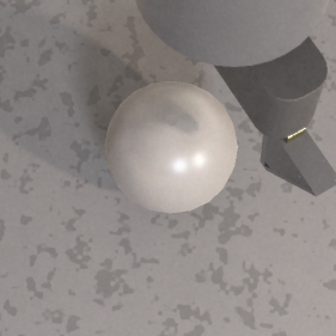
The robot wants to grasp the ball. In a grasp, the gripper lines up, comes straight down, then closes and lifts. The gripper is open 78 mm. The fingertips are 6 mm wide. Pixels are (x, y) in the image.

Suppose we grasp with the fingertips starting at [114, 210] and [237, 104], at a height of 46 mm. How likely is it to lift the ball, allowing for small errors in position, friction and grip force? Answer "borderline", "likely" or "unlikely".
borderline
